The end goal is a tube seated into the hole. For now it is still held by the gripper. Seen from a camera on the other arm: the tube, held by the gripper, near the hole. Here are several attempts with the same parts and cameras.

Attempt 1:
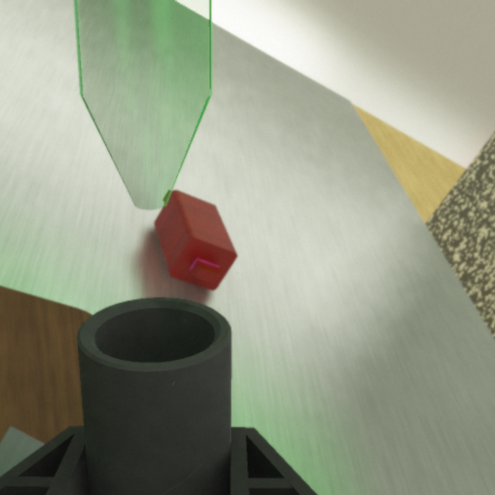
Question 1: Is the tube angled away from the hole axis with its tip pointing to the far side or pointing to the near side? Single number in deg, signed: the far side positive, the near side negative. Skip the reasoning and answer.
0

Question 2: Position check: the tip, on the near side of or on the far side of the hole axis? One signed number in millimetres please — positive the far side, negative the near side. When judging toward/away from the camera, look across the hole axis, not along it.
0.0
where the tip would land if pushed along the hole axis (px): [154, 329]
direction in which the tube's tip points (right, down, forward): [-0.01, 0.92, 0.39]
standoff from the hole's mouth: 17.6 mm

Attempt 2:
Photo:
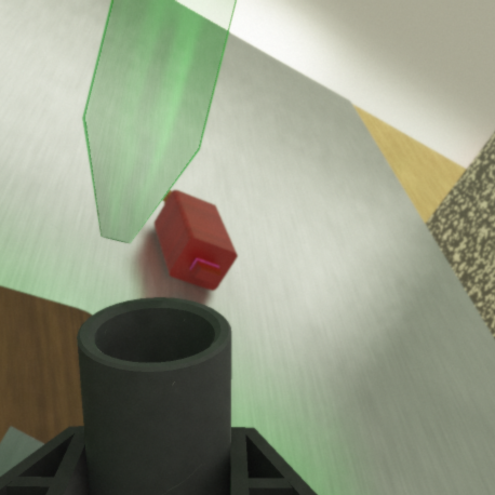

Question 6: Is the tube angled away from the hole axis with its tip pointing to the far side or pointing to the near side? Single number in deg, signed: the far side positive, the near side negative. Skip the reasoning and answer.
-20

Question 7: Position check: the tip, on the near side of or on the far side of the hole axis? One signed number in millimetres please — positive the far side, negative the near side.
2.3
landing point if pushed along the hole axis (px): [120, 323]
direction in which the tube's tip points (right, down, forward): [-0.24, 0.97, 0.02]
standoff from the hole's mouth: 12.2 mm

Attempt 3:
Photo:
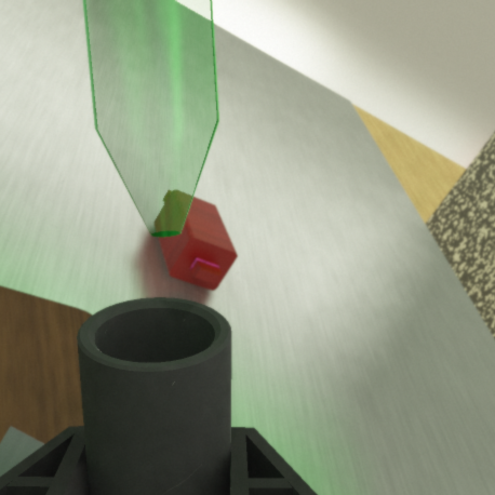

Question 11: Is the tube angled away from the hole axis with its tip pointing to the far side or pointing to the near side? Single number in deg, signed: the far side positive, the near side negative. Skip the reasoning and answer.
-10

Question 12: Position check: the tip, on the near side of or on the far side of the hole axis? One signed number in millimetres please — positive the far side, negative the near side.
1.6
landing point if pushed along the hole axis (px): [168, 323]
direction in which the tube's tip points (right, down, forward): [0.06, 0.97, 0.23]
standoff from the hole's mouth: 13.1 mm

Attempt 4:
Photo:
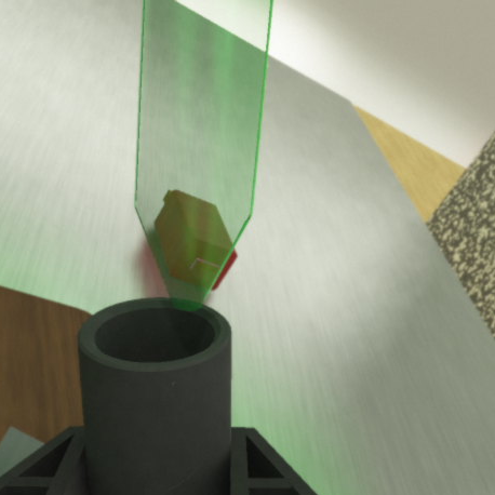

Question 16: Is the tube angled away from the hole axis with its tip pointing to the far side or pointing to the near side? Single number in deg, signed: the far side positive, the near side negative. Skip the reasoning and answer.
-1

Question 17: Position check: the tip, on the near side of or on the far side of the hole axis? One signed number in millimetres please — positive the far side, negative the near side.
3.7
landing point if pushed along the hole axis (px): [187, 315]
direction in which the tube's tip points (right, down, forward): [-0.08, 0.93, 0.36]
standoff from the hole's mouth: 1.7 mm

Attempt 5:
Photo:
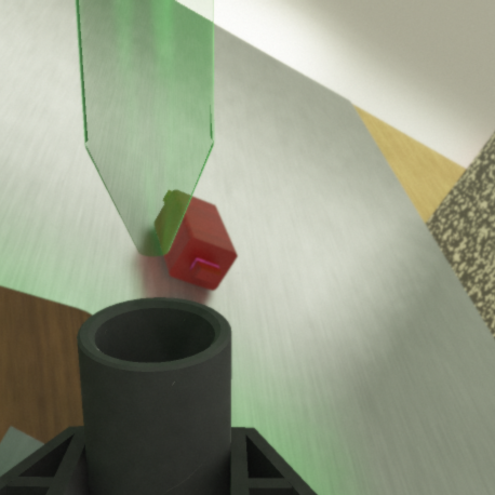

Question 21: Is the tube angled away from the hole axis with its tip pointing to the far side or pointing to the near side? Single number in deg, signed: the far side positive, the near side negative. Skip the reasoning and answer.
0

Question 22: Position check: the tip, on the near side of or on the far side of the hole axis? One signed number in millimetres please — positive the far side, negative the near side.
-0.1
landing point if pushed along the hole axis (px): [156, 329]
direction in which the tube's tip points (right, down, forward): [-0.01, 0.92, 0.39]
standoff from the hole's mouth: 11.4 mm

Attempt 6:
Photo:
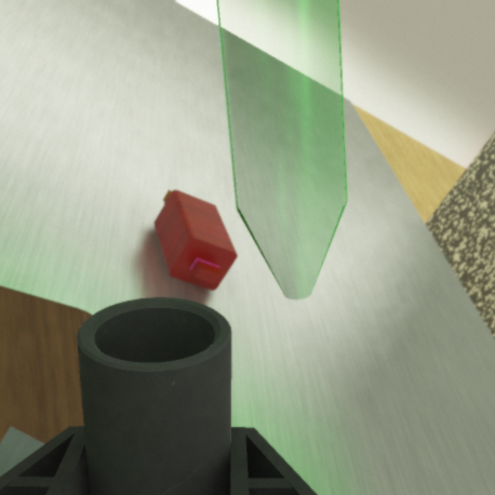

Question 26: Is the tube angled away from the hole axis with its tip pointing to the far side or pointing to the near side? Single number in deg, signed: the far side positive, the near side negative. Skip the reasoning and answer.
-2

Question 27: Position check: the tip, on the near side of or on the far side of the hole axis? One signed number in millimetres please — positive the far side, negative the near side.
10.6
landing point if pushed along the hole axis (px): [297, 296]
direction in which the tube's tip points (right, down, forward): [0.09, 0.93, 0.36]
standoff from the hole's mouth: 0.4 mm

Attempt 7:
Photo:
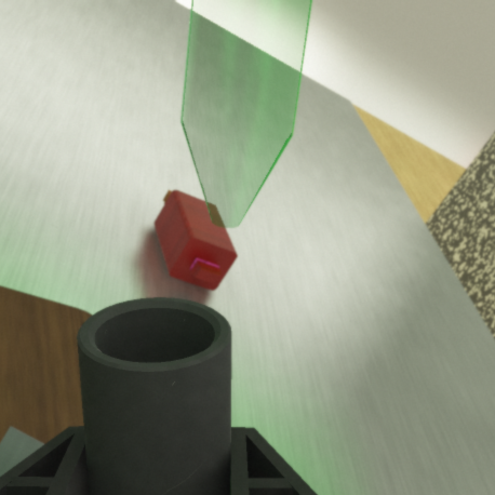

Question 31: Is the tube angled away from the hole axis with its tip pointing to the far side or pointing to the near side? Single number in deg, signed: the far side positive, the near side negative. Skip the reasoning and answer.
-2

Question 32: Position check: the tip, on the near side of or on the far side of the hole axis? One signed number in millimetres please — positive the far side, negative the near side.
12.3
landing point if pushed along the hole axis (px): [225, 289]
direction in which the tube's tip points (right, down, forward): [-0.11, 0.93, 0.35]
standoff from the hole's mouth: 10.5 mm
